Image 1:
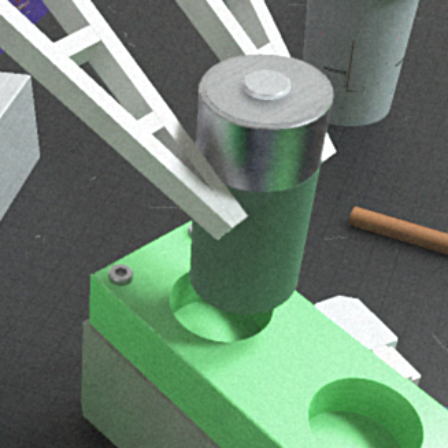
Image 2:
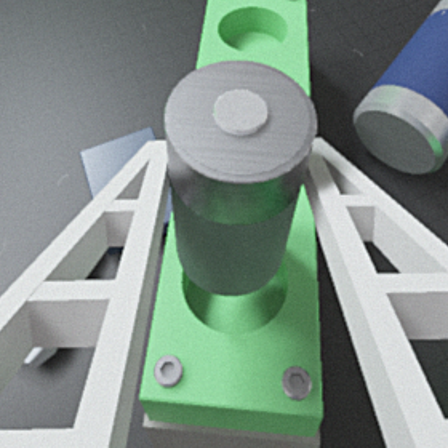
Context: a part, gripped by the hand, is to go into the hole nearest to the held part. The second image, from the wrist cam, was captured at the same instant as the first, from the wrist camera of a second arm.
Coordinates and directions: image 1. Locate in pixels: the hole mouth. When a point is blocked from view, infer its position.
(221, 302)

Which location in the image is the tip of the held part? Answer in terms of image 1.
(243, 276)

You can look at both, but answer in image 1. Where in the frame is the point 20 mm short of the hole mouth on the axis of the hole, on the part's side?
(234, 242)

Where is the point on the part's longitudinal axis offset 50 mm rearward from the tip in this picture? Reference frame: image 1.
(266, 88)

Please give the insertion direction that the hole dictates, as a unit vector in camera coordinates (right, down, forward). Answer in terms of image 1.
[-0.06, 0.61, 0.79]

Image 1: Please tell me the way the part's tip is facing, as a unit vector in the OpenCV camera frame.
[0.01, 0.62, 0.79]

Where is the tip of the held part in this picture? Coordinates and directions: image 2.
(230, 241)

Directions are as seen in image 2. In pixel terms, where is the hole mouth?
(234, 277)

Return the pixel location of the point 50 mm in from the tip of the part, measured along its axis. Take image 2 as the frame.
(240, 114)

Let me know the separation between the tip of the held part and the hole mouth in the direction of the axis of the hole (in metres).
0.0113 m

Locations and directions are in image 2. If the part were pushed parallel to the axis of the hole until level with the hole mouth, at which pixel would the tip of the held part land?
(230, 262)

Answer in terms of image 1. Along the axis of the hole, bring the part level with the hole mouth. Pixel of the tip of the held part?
(235, 308)

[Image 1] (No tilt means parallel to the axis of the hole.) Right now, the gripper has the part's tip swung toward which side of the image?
Right

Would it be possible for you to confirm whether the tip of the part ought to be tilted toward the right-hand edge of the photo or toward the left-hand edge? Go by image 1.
It ought to be tilted toward the left-hand edge.
